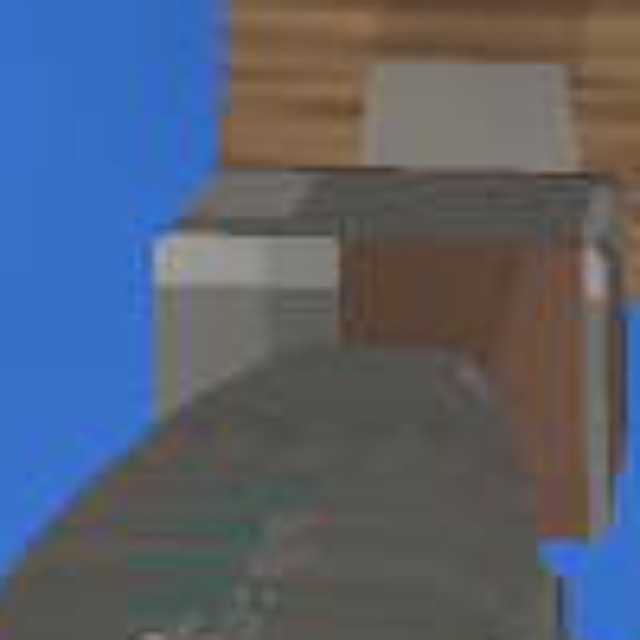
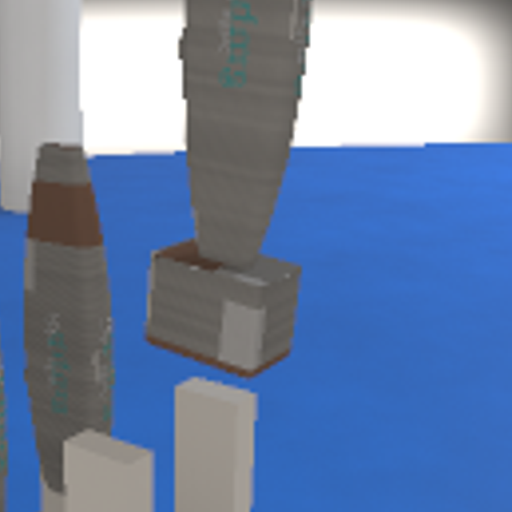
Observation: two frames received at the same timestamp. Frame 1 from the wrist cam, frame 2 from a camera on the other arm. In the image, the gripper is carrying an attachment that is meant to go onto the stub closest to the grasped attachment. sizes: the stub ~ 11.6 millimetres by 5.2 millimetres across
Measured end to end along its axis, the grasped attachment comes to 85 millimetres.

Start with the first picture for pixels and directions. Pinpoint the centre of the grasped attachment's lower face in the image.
(415, 302)

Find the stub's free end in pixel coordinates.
(469, 326)

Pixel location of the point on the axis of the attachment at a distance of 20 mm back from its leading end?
(357, 429)

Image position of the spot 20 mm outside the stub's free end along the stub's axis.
(470, 455)

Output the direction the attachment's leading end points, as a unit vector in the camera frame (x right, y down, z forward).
[0.19, -0.04, 0.98]

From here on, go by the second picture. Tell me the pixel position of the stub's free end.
(215, 389)

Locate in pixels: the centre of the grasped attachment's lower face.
(217, 349)

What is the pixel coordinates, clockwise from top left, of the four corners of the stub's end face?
(174, 386), (194, 376), (256, 393), (237, 404)

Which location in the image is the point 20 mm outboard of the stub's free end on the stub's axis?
(217, 263)

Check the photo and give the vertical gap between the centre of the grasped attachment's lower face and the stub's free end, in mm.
8

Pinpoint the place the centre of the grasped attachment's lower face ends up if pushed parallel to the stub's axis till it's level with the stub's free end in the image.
(216, 400)

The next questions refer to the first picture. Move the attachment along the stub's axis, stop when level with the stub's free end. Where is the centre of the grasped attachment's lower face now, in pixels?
(417, 256)

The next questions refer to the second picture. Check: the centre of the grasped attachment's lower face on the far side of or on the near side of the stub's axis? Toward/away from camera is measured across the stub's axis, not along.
near side

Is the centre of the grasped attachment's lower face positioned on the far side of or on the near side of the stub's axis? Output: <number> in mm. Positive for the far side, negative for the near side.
-4

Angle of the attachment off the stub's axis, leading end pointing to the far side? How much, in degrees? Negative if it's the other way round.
4

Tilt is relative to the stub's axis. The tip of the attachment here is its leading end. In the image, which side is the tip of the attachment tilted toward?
Left

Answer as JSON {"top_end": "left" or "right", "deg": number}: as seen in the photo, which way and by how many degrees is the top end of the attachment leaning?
{"top_end": "right", "deg": 5}

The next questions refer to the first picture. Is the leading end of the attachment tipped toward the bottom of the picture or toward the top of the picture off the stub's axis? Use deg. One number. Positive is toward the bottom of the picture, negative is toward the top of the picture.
0

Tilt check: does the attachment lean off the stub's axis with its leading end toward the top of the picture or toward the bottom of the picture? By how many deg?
0°
